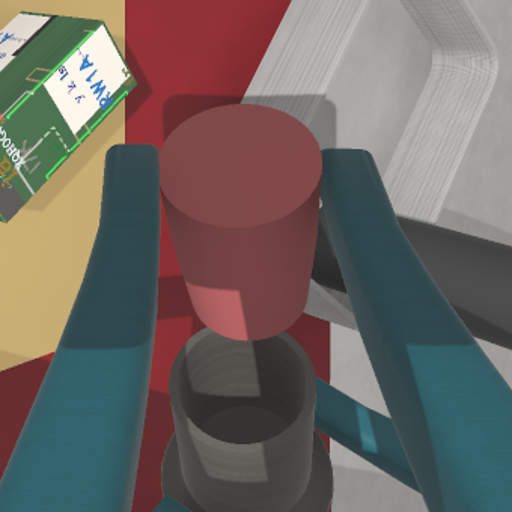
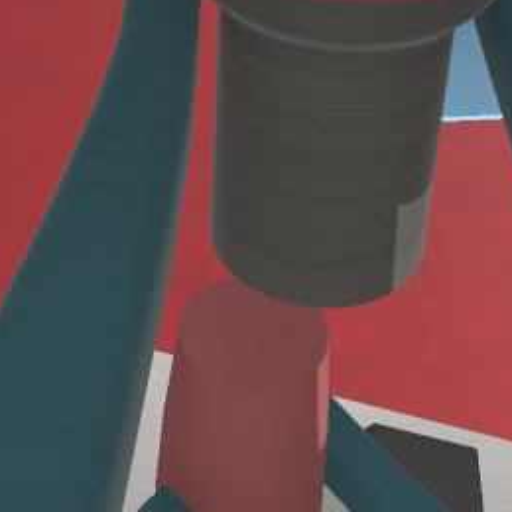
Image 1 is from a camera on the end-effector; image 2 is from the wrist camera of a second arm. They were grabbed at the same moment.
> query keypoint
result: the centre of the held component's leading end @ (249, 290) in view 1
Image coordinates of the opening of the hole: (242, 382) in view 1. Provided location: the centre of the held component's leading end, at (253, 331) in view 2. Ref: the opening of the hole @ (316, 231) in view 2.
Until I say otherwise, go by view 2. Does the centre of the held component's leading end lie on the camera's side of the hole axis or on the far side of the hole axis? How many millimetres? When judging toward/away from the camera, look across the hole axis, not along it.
1.7 mm to the far side
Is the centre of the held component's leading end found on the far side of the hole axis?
yes
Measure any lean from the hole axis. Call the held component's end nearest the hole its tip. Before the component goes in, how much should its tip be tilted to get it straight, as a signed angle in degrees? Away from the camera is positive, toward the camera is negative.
+3°
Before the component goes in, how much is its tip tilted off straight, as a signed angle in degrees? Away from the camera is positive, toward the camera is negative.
-3°
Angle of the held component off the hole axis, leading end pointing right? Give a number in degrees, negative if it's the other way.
1
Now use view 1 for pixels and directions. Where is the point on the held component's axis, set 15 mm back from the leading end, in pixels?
(243, 222)
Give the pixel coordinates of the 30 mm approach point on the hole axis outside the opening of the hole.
(236, 268)
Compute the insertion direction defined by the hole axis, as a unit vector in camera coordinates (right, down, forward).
[0.09, 0.65, 0.76]
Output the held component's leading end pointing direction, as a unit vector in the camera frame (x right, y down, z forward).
[0.12, 0.67, 0.73]
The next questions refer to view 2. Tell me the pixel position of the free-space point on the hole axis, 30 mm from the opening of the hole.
(296, 440)
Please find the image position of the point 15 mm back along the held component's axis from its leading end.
(245, 424)
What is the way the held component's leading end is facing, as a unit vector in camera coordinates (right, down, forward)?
[0.05, -0.86, -0.50]
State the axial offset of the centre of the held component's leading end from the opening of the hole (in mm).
16.0
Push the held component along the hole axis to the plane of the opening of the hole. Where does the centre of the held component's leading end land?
(261, 214)
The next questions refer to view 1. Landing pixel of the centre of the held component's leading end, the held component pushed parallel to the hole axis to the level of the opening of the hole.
(250, 348)
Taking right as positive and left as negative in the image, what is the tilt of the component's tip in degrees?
2°
